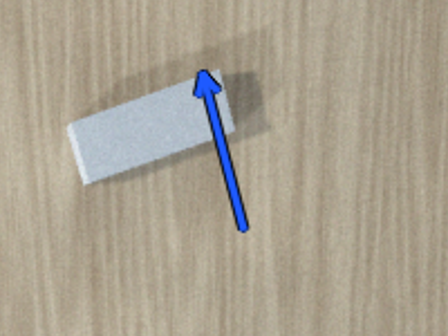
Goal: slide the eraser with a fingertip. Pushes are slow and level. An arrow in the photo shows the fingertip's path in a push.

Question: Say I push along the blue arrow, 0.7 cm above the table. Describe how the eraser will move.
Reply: It slides, and turns counterclockwise by about 45° (seen from above).
